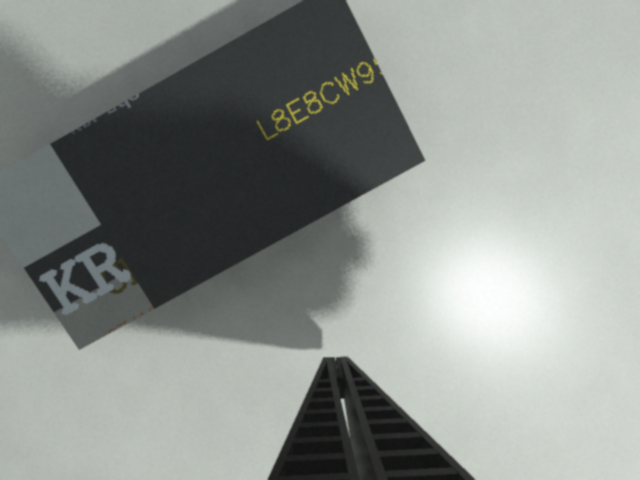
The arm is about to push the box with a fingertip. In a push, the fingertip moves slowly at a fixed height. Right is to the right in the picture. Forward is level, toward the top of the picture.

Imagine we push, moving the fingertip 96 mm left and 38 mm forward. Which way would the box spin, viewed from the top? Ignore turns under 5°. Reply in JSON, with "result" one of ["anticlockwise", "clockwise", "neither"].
{"result": "clockwise"}

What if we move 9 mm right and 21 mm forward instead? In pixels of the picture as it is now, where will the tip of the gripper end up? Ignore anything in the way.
(362, 304)

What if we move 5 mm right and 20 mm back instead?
(351, 422)

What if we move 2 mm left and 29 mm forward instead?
(328, 279)

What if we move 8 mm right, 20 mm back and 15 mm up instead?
(364, 449)

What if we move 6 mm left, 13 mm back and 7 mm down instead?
(317, 394)
